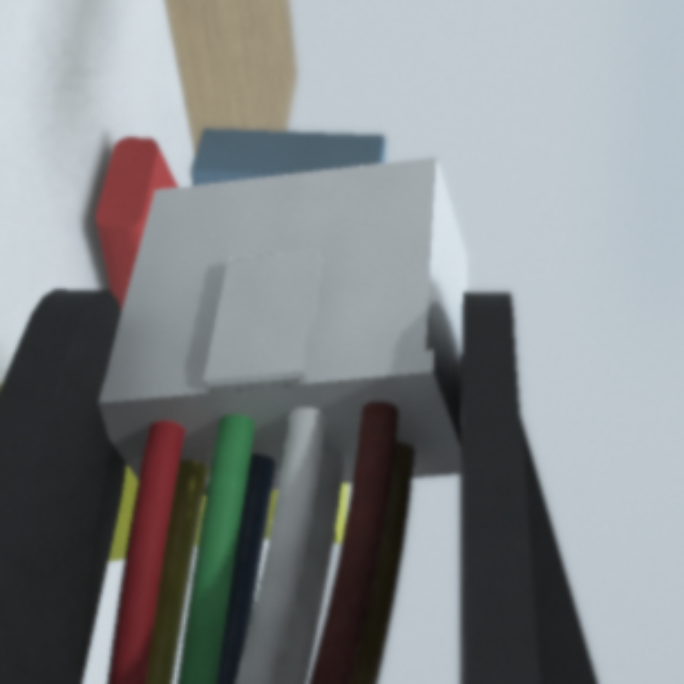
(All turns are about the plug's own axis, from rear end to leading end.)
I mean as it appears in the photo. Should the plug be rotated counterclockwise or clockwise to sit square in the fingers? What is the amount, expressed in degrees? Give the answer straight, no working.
12° clockwise
